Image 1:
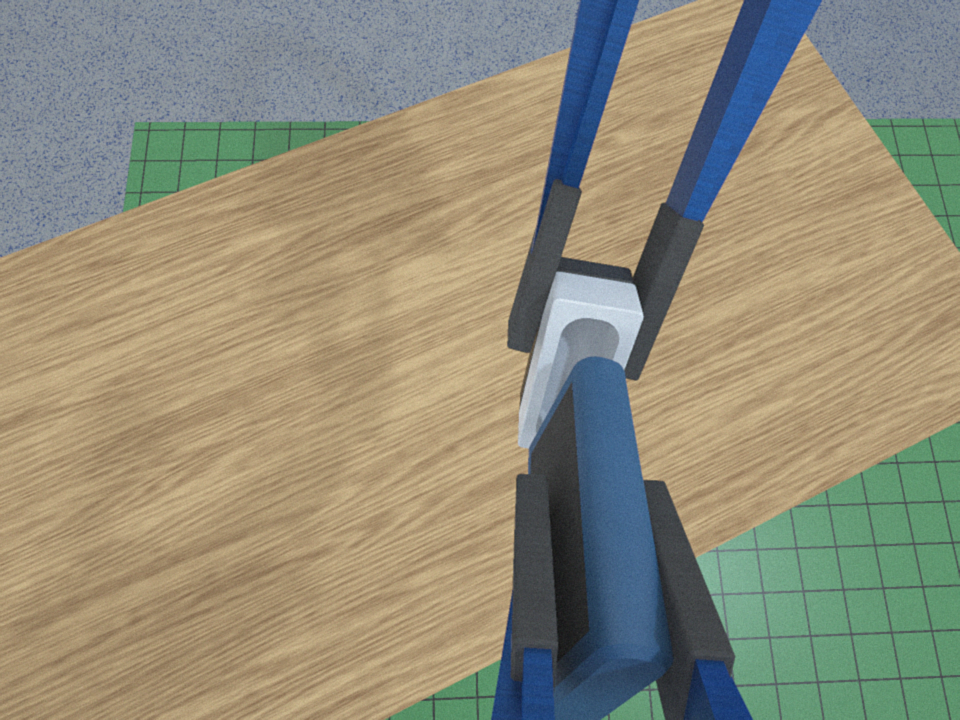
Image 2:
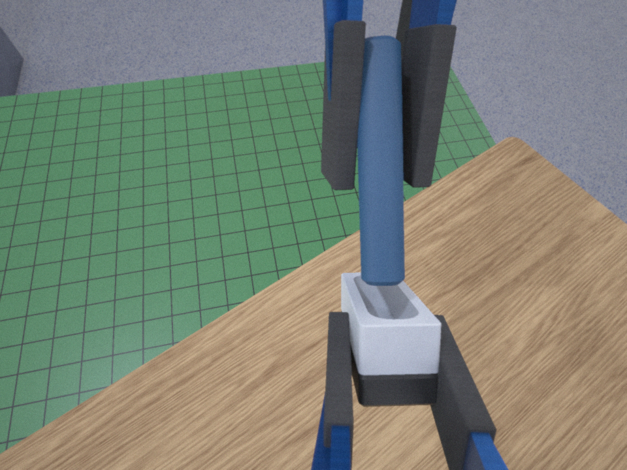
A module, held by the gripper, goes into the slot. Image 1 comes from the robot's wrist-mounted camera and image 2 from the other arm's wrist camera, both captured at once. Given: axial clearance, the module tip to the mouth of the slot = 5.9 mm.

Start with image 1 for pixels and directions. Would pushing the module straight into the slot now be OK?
Not yet. Tilt the module's rear end 5 degrees toward the camera, pivoting on its leading end. Turn it 9 degrees counterclockwise, as seen from its rear end. Move the module 0.9 mm right and 3.0 mm toward the camera. Then slide it straight in.
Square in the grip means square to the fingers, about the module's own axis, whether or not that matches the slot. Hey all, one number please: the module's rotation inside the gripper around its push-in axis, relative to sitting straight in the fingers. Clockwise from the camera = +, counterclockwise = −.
17°
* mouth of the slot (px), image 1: (574, 387)
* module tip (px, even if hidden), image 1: (572, 411)
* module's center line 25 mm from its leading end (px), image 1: (578, 493)
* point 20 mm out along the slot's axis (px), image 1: (578, 441)
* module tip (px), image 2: (380, 272)
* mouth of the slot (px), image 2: (381, 293)
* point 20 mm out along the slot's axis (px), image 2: (383, 231)
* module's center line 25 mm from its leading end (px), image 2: (378, 195)
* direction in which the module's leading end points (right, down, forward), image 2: [0.04, 0.99, 0.09]
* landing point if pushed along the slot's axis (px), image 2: (379, 290)
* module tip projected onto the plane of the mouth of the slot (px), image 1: (571, 396)
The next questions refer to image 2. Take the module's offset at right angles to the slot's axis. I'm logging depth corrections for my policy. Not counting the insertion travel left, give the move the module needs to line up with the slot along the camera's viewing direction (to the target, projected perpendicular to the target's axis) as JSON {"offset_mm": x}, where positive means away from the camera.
{"offset_mm": -3.0}
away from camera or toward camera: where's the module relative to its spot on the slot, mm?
away from camera, 3.0 mm
